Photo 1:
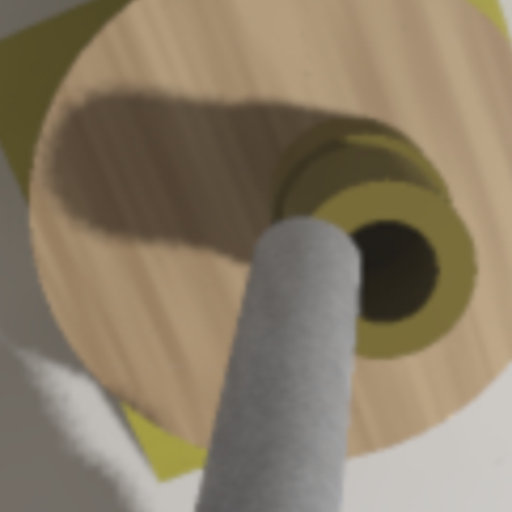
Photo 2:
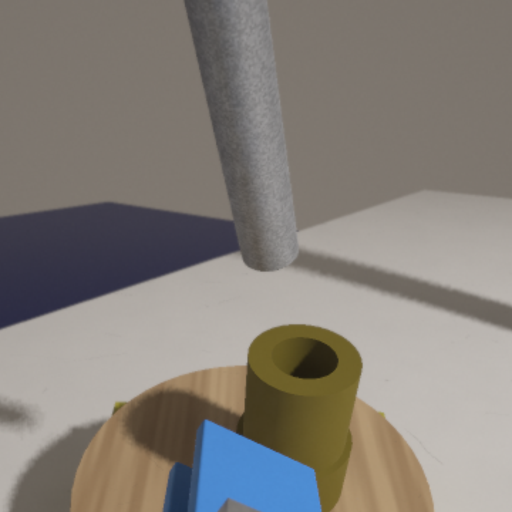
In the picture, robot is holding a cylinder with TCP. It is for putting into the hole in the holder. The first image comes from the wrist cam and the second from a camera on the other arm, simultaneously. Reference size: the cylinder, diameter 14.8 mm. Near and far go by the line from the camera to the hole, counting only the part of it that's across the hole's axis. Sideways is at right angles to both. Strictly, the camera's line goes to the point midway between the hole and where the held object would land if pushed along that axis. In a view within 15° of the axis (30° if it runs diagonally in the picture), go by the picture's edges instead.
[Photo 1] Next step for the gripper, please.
Tilt the cylinder's back end 12° right and 11° toward the camera, pivoting on its tip. Move the cylinder 10 mm right and 13 mm away from the camera. Then push it straight in.
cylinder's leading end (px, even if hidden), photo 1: (306, 260)
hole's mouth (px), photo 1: (385, 272)
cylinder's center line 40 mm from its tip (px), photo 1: (277, 451)
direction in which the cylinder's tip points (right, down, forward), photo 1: [0.13, -0.66, 0.73]
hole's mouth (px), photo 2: (304, 357)
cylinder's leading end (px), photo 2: (270, 256)
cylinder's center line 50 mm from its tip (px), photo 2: (235, 54)
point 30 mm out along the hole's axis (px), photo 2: (318, 256)
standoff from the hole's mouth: 22 mm
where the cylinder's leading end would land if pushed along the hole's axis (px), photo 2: (265, 326)
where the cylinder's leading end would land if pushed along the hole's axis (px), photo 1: (296, 218)
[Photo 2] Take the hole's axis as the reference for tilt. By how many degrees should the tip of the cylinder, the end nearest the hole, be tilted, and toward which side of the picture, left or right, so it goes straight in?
11° to the left
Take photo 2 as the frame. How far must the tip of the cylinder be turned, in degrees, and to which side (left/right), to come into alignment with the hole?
11 degrees, left
